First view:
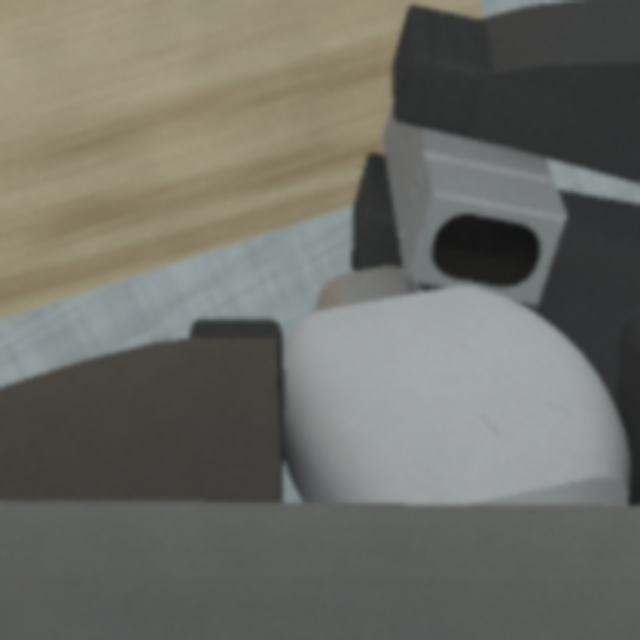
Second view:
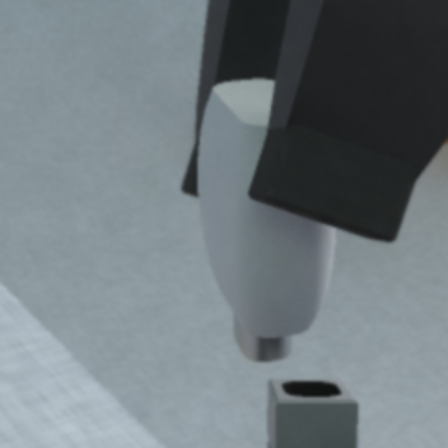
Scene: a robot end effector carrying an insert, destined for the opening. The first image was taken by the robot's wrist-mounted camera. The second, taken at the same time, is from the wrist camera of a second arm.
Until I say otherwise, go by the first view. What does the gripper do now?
Tilt the insert's back end 16° left and 10° to the near side, pivoting on its tip. Twist it 12° clockwise, as seen from its back end. Move the insert 12.6 mm right and 0.6 mm to the near side. Then guide it straight in.
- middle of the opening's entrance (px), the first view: (486, 251)
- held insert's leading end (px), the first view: (363, 298)
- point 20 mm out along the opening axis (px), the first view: (513, 359)
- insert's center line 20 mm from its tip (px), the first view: (443, 425)
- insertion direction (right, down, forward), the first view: [0.00, -0.44, 0.90]
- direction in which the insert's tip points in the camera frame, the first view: [-0.30, -0.51, 0.80]
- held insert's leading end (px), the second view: (262, 345)
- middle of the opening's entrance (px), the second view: (311, 388)
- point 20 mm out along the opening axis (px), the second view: (315, 235)
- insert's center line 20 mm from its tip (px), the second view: (262, 210)
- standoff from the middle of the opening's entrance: 3.8 mm
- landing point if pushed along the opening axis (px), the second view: (262, 372)
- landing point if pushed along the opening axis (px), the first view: (361, 278)

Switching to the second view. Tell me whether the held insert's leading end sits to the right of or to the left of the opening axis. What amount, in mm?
6.7 mm left

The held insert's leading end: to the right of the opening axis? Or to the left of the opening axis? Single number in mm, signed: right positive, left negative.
-6.7
